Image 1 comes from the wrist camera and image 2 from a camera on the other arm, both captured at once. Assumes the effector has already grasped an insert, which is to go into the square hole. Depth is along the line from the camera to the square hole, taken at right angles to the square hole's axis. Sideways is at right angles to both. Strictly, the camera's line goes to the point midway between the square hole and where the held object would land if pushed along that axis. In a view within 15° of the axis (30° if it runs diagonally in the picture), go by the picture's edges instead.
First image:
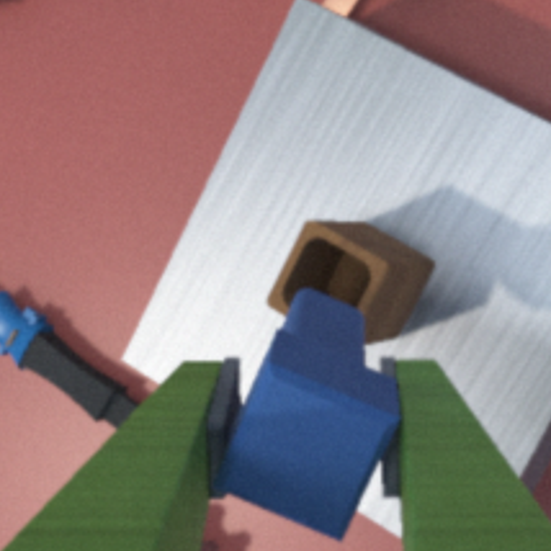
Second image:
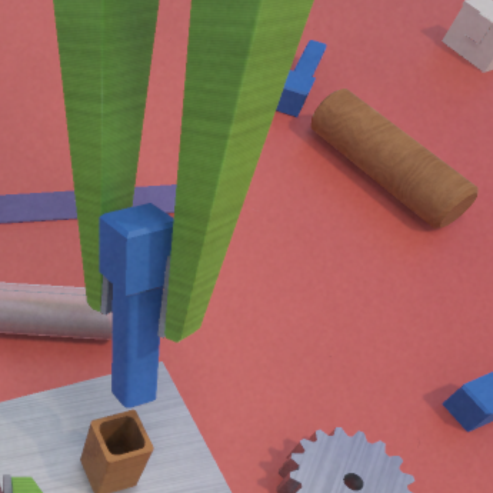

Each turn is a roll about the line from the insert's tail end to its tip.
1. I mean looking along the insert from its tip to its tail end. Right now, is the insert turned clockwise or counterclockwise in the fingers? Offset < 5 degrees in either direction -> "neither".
counterclockwise
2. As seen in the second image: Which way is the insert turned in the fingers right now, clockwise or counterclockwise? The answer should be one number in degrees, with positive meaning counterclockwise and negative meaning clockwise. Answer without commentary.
-24.3
